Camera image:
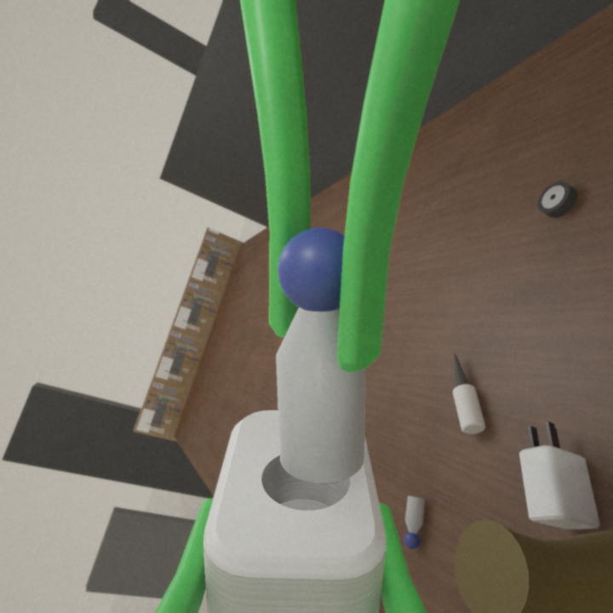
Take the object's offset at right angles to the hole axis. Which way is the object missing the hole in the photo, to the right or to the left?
It's missing it to the right.
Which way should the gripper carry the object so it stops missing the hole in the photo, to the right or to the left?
It should carry it to the left.
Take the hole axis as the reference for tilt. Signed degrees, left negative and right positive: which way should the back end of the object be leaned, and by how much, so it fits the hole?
+3°
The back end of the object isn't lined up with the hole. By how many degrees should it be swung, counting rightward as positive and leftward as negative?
+3°
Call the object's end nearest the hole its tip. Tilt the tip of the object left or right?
Left
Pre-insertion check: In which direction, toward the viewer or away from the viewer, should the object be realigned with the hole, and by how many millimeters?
Toward the viewer, 3.7 mm
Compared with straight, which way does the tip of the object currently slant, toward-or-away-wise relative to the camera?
Toward the camera
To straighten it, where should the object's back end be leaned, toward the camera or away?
It should be leaned toward the camera.
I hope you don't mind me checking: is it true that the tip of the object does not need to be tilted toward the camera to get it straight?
Yes
